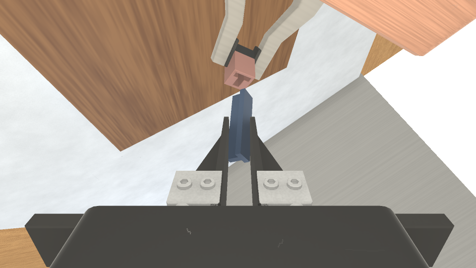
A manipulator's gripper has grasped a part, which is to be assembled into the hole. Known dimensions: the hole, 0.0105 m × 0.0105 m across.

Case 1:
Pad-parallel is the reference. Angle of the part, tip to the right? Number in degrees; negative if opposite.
+4
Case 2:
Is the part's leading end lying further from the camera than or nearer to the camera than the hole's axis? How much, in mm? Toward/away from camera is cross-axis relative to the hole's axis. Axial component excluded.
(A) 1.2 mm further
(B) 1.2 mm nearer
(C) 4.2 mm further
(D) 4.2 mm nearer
C
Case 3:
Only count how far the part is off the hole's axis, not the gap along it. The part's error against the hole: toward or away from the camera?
Away
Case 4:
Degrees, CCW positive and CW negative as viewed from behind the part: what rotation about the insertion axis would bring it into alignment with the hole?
32°
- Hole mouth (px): (239,81)
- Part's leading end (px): (241,95)
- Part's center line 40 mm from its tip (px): (237,153)
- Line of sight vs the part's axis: 50°
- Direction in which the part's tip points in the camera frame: [0.06, -0.84, 0.53]
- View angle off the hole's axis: 47°
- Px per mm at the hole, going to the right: 1.6
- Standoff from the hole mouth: 8.0 mm
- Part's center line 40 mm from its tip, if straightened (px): (241,153)
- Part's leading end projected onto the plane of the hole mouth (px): (241,85)
